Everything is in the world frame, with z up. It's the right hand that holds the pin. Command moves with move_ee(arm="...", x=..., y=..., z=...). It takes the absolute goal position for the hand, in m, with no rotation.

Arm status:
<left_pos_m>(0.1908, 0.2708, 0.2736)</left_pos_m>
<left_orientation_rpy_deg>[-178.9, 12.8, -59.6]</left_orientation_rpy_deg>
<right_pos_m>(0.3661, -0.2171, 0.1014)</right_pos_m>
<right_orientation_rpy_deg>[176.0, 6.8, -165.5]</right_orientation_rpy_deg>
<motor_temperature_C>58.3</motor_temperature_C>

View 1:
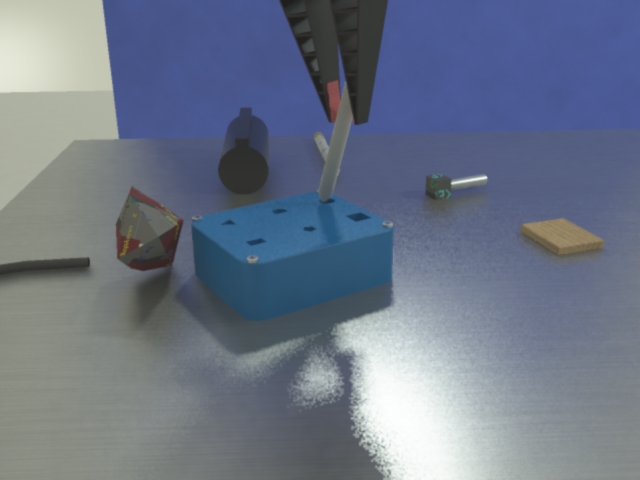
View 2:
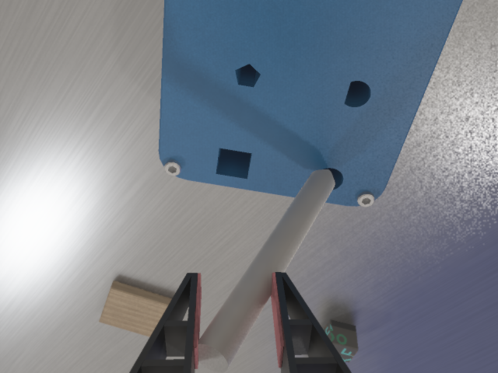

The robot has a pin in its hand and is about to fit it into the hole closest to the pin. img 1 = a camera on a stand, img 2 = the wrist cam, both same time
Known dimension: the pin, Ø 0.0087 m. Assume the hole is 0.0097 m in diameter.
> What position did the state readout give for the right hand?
(0.3661, -0.2171, 0.1014)

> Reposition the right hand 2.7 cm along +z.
move_ee(arm="right", x=0.3661, y=-0.2171, z=0.1284)
